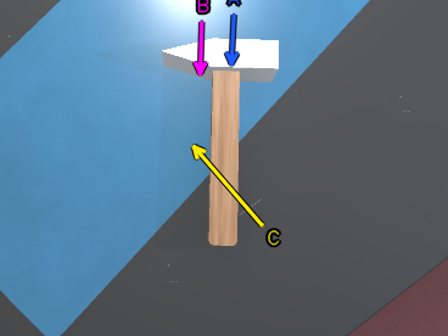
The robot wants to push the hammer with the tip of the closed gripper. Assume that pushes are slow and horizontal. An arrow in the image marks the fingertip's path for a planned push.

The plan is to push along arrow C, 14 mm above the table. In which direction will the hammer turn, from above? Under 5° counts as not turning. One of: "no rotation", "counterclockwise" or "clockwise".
clockwise
